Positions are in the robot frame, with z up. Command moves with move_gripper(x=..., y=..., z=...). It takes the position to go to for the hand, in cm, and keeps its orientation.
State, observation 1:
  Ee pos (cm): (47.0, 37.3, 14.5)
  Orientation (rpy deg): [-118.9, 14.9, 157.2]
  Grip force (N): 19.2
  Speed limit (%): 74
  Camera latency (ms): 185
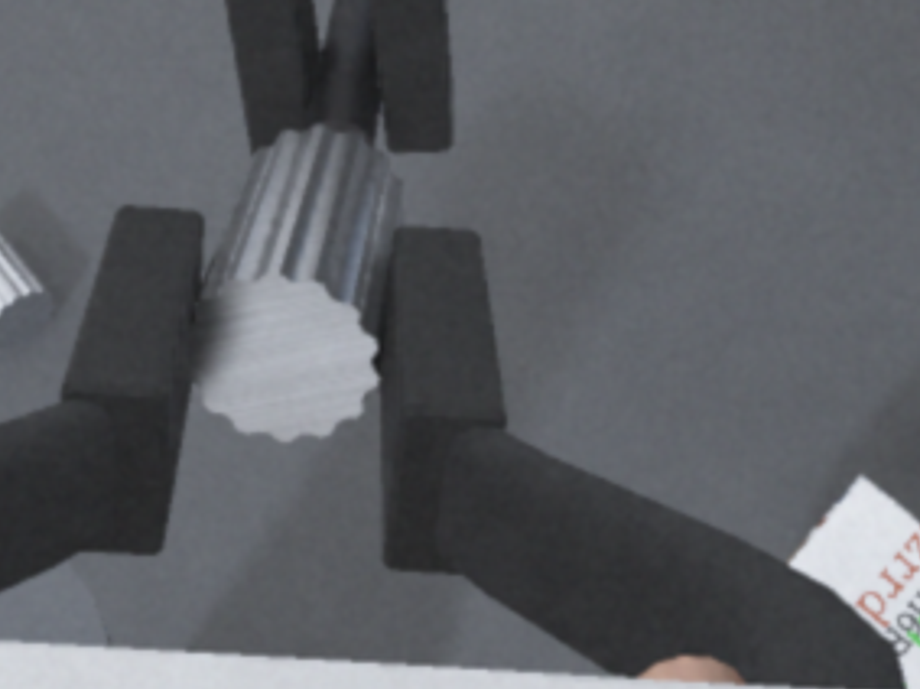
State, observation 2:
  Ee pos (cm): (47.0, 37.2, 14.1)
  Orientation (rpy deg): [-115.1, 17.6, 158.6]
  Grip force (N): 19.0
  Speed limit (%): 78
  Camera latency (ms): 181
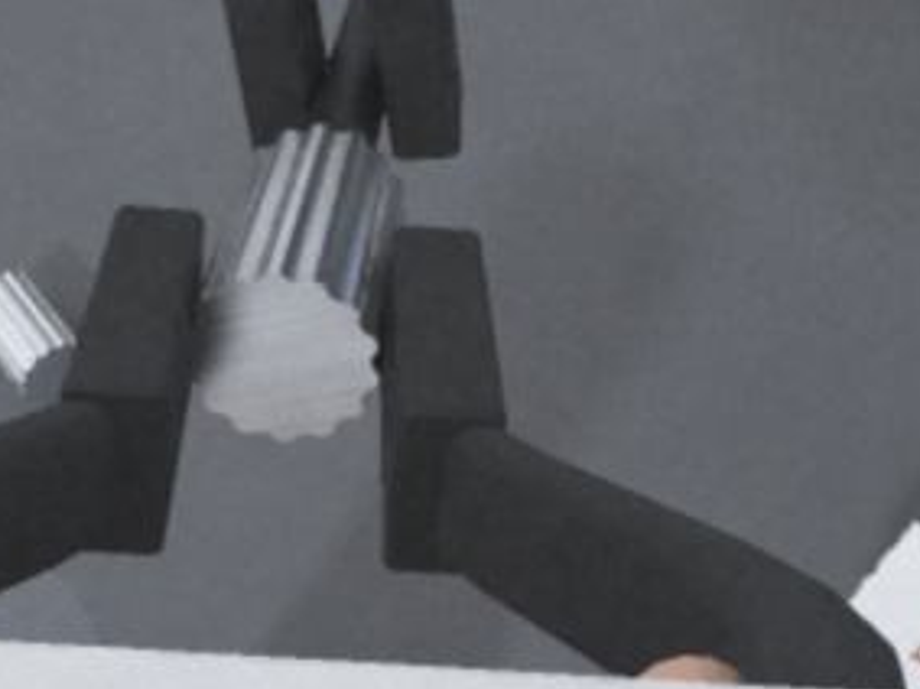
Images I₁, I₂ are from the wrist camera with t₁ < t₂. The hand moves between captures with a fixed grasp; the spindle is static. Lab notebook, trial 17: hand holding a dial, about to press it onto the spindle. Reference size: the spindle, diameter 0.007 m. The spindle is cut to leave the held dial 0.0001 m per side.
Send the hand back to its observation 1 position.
move_gripper(x=47.0, y=37.3, z=14.5)
